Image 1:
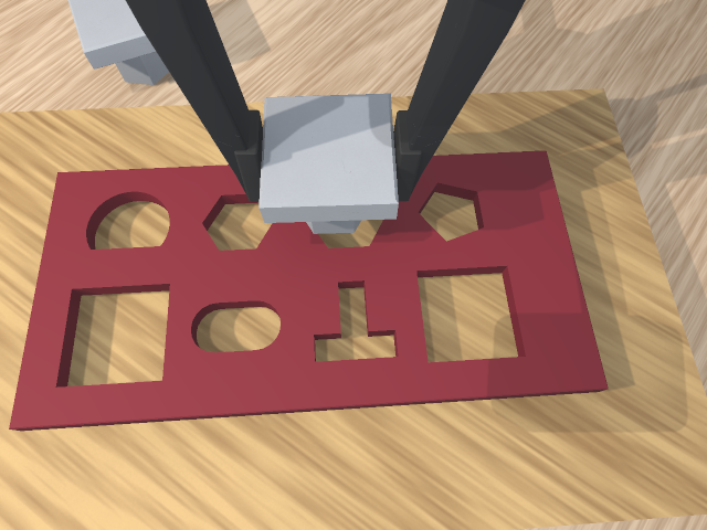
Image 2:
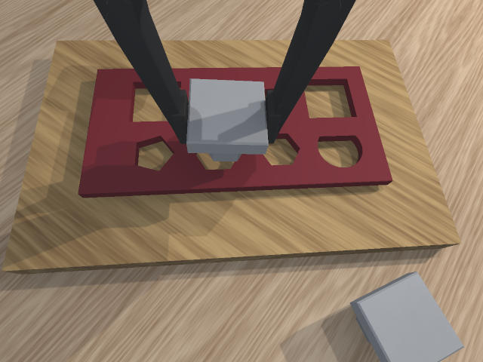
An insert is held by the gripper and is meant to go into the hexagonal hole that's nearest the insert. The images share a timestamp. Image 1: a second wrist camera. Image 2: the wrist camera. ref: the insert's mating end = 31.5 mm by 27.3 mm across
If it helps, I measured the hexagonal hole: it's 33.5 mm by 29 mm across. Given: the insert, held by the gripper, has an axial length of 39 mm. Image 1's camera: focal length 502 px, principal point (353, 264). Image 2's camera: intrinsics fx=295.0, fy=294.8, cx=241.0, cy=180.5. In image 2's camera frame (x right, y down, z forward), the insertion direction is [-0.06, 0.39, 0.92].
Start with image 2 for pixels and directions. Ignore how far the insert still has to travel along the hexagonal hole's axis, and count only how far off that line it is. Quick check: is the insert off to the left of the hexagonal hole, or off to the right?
It's off to the right.
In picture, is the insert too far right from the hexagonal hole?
Yes
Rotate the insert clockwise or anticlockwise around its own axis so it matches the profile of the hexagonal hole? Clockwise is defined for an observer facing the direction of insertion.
anticlockwise
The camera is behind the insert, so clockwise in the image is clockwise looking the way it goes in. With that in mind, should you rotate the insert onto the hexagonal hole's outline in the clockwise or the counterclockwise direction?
Rotate it in the counterclockwise direction.
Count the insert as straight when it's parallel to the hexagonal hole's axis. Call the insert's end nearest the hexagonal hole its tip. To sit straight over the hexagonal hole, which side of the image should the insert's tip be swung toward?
Right
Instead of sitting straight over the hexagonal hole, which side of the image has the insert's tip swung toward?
Left
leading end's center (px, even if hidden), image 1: (333, 204)
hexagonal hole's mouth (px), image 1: (346, 215)
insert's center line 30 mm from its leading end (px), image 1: (329, 161)
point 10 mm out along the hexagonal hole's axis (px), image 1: (346, 204)
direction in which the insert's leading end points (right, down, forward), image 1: [0.01, 0.39, 0.92]
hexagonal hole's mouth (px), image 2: (217, 150)
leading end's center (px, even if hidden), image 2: (225, 144)
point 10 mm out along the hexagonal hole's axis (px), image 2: (217, 143)
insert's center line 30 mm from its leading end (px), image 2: (227, 118)
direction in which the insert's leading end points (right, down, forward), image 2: [-0.09, 0.39, 0.91]
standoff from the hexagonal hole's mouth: 10 mm
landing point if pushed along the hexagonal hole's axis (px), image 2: (224, 151)
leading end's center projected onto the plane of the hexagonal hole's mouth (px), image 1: (334, 215)
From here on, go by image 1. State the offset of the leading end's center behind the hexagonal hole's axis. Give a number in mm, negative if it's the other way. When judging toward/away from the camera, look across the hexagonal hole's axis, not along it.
0
